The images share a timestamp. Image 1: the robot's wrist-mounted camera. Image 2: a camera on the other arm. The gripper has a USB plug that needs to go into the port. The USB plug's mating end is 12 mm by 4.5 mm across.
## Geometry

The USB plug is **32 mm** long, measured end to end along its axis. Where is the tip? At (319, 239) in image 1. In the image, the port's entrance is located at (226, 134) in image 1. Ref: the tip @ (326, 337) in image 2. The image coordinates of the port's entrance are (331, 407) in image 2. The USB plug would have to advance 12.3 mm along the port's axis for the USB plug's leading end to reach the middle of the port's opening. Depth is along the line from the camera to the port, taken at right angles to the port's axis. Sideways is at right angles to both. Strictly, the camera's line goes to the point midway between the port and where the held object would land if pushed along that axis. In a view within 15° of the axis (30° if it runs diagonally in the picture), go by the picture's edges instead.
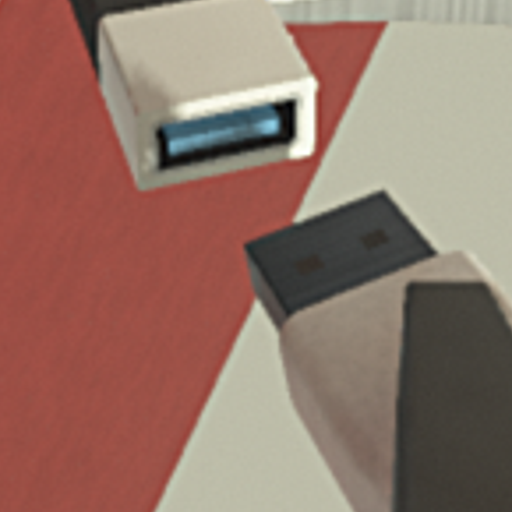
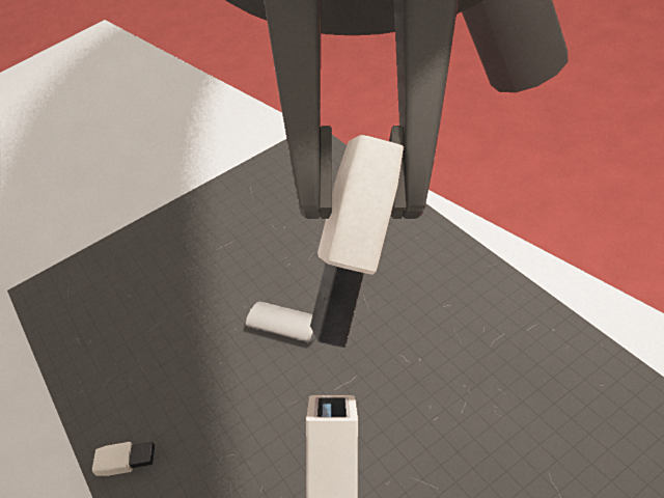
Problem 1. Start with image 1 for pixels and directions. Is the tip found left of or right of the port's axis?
right
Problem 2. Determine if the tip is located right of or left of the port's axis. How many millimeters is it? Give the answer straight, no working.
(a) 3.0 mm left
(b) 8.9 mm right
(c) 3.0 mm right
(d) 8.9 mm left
c
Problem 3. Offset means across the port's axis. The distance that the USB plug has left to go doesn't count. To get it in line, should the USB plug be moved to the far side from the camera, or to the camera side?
To the camera side, 2.1 mm.
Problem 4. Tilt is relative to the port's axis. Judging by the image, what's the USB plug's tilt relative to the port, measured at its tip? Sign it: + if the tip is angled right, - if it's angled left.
-6°
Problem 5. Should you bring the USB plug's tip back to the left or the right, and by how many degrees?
The right, 6°
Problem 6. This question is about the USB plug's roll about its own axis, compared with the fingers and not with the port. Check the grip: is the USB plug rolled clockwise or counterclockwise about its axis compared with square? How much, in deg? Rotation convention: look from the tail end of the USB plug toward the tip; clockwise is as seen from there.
counterclockwise, 8 degrees
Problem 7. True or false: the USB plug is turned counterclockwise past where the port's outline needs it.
True
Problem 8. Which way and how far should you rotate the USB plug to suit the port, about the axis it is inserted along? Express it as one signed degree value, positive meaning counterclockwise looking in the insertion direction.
-8°
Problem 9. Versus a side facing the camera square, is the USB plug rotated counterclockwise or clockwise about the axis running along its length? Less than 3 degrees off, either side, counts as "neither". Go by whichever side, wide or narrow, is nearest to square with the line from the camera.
clockwise
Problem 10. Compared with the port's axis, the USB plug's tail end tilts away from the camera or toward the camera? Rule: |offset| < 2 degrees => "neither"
toward
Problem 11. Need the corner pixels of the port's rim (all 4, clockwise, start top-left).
(155, 125), (296, 96), (295, 142), (156, 171)
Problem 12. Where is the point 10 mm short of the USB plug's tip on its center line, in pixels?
(371, 311)
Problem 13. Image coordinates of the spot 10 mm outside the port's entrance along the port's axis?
(266, 219)
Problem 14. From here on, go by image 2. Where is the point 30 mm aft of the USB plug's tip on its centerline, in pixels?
(371, 155)
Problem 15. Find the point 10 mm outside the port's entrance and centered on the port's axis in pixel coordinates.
(331, 347)
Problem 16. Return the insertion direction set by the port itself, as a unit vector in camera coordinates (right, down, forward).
[0.00, 1.00, 0.03]
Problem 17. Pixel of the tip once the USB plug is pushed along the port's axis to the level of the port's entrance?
(326, 413)
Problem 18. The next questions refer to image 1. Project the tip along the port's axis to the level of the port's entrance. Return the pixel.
(266, 134)
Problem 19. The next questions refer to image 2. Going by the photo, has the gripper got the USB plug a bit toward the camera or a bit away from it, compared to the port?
A bit toward the camera, 3.5 mm.
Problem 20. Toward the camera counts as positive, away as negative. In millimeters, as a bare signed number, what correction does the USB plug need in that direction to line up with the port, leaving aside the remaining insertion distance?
-3.5
